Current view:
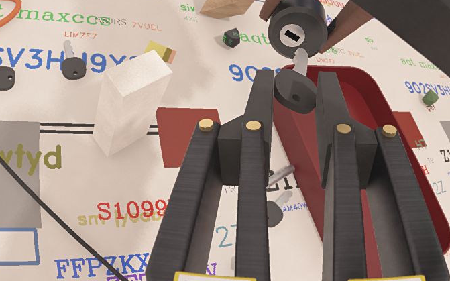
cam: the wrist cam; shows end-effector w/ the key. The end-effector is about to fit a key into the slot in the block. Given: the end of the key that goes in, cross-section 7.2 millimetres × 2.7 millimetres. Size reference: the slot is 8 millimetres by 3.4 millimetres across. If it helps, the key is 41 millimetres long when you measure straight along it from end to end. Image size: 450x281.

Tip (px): (301, 50)
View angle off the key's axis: 35 degrees
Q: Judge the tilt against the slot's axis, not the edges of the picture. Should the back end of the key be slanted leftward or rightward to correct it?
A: It should be slanted rightward.
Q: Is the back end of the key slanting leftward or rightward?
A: It slants leftward.
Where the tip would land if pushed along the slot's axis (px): (301, 40)
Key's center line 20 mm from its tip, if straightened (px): (300, 71)
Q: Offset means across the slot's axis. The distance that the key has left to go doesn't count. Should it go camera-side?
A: Yes.
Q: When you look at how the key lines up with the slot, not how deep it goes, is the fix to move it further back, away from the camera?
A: No
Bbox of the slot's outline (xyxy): [283, 29, 300, 41]
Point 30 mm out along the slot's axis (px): (290, 65)
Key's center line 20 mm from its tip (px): (297, 75)
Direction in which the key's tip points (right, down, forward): [0.12, -0.65, 0.75]
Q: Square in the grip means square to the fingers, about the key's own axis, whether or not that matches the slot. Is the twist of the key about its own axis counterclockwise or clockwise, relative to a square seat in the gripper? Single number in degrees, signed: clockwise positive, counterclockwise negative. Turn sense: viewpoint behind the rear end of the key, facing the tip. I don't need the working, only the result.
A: 26
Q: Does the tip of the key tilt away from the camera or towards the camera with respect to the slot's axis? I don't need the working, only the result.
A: Towards
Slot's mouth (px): (292, 35)
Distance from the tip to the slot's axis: 6 mm
